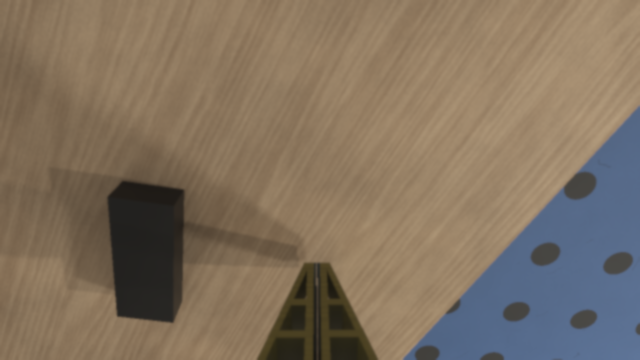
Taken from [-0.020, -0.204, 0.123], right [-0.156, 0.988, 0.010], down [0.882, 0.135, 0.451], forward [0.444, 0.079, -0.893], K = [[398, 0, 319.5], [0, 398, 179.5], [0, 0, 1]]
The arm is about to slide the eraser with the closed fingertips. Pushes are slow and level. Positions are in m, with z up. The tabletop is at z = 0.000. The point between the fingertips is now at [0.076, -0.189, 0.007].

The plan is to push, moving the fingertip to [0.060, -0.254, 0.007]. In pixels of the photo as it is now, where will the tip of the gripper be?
[136, 214]

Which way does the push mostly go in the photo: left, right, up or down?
left

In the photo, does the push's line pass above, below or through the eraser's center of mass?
Above it

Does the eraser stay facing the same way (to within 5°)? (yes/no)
no
